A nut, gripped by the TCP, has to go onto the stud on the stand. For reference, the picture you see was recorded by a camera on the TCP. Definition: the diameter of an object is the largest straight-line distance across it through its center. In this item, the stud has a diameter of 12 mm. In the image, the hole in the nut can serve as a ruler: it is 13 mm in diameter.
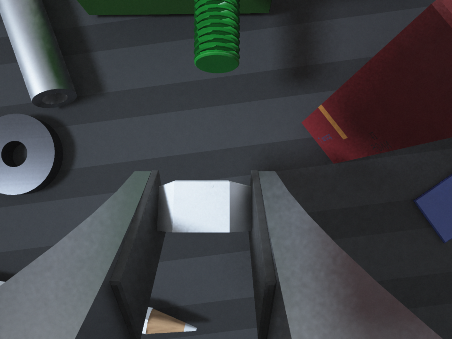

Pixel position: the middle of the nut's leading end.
(205, 186)
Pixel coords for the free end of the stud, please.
(216, 64)
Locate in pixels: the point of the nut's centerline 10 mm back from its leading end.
(204, 229)
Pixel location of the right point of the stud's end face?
(239, 65)
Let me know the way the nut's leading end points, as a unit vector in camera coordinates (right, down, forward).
[0.00, -0.98, 0.18]
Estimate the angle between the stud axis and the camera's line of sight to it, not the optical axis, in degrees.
66°
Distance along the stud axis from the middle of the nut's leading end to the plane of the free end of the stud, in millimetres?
31.1 mm
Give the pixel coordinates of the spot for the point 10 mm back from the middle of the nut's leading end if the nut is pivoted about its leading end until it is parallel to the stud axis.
(205, 229)
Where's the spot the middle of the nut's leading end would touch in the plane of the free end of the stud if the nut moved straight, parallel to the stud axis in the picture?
(205, 57)
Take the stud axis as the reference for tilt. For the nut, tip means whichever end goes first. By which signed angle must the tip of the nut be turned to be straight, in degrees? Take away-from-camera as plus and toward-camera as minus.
-7°
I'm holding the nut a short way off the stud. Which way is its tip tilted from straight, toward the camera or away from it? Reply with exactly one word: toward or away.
away
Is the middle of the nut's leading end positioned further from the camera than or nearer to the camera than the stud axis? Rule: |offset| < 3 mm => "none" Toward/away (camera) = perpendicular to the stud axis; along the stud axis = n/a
nearer
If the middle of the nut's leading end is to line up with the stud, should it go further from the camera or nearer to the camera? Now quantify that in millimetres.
further, 4.0 mm
